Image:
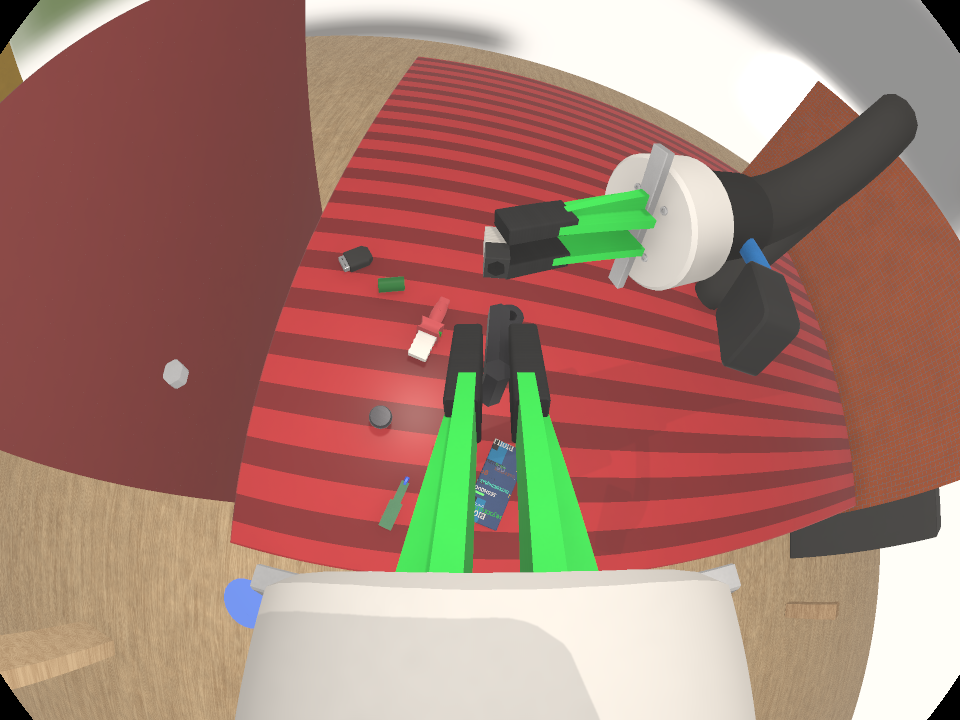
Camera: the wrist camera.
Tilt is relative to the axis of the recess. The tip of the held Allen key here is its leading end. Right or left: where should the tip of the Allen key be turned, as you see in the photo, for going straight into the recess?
left
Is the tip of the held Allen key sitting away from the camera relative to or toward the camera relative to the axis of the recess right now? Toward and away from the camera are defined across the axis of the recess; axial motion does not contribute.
toward
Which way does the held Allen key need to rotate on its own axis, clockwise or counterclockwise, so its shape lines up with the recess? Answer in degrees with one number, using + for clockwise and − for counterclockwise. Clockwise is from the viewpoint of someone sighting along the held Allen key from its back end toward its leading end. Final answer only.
-6
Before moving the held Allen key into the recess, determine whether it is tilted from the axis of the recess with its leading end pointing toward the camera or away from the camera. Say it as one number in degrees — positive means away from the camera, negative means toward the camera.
6
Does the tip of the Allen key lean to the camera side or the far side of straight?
It leans to the far side, by 6°.
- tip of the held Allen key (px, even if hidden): (498, 310)
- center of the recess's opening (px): (496, 268)
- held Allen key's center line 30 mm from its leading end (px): (495, 375)
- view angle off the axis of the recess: 41°
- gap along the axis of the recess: 29 mm
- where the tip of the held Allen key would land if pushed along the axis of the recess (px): (497, 261)
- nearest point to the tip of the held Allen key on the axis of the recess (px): (498, 318)
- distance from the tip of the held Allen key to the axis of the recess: 4 mm
